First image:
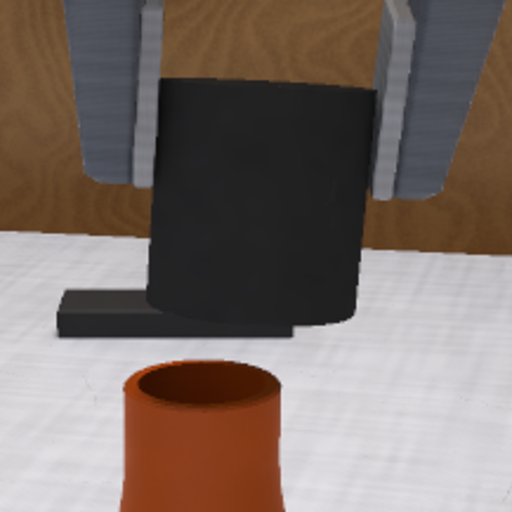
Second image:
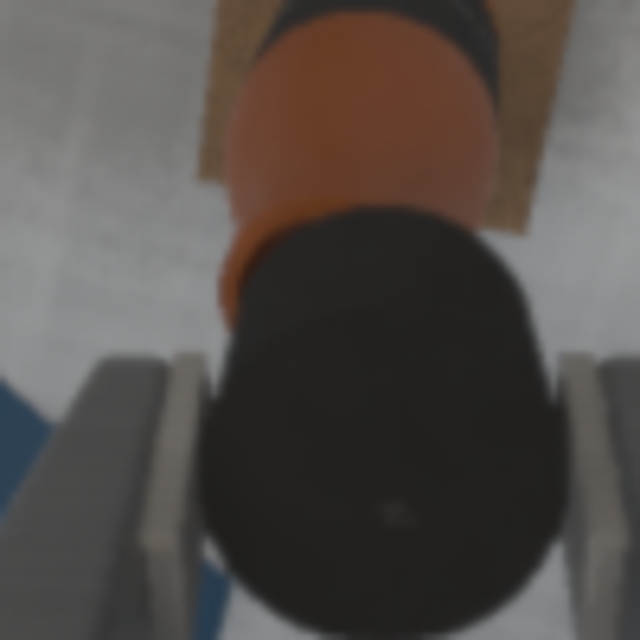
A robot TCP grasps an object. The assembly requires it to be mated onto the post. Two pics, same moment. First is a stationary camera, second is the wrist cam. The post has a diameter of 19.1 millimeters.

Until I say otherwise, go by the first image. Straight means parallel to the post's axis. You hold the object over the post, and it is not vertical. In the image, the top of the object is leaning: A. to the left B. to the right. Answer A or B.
B
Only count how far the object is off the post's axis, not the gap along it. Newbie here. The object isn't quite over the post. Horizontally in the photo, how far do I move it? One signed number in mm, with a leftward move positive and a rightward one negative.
+5.6 mm
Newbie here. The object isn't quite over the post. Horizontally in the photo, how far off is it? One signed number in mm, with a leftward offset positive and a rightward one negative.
-5.6 mm
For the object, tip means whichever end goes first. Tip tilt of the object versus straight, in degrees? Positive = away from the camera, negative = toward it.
-7°
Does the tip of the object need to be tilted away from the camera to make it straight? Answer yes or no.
yes
